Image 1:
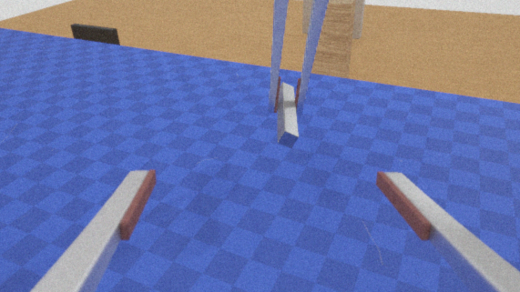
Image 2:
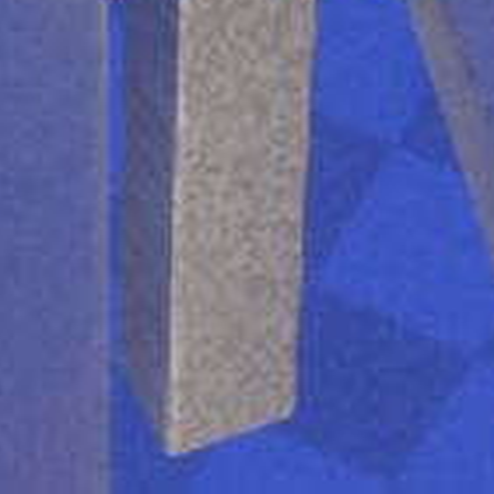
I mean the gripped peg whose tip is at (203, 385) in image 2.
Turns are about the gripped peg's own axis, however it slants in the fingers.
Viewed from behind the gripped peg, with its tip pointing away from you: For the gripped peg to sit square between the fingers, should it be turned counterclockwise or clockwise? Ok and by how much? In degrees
21° clockwise
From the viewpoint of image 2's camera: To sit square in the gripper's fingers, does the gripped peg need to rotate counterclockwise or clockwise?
clockwise
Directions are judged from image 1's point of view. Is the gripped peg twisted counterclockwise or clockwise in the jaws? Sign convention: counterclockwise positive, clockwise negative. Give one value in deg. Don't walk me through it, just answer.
-21
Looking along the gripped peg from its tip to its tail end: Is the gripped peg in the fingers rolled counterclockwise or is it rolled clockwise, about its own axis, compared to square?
clockwise
